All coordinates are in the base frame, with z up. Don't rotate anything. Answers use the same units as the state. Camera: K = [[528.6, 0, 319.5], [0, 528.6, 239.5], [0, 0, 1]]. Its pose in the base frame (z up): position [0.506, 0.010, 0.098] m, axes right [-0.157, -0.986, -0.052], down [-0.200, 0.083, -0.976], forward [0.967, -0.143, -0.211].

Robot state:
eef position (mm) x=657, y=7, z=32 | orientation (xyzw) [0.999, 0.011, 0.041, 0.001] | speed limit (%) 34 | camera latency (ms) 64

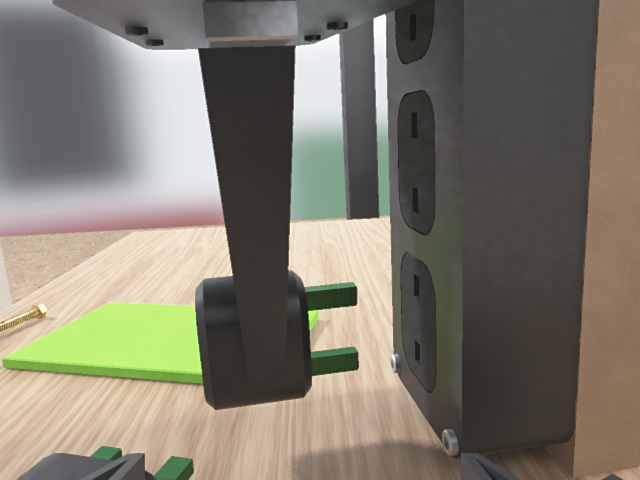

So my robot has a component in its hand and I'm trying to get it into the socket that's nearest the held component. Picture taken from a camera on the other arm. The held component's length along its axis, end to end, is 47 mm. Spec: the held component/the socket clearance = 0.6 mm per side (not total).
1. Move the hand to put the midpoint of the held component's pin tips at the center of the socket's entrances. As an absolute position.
x=657, y=-12, z=32
